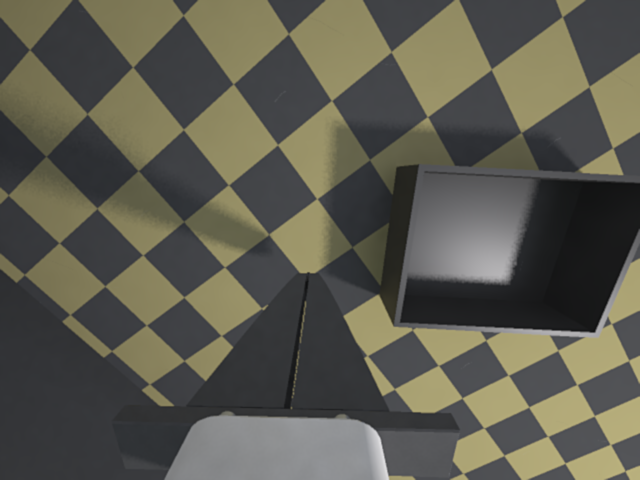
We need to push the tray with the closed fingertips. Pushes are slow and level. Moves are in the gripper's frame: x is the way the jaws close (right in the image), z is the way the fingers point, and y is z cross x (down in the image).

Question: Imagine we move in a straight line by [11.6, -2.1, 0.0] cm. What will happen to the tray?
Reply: It slides along with almost no turn.

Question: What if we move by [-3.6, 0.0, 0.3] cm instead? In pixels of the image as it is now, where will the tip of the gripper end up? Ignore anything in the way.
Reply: [264, 279]

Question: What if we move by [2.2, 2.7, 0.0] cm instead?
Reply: [334, 312]
